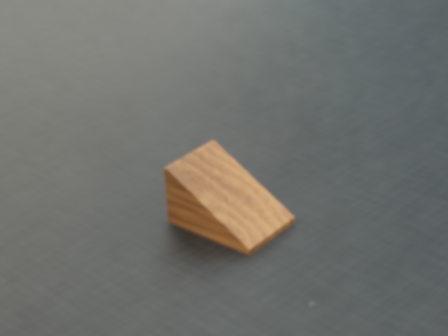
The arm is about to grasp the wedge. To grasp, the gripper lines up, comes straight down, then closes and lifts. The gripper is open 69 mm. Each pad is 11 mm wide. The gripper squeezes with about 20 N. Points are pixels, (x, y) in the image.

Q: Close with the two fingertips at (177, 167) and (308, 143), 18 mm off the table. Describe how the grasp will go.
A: A finger catches its edge, and pushes it aside.
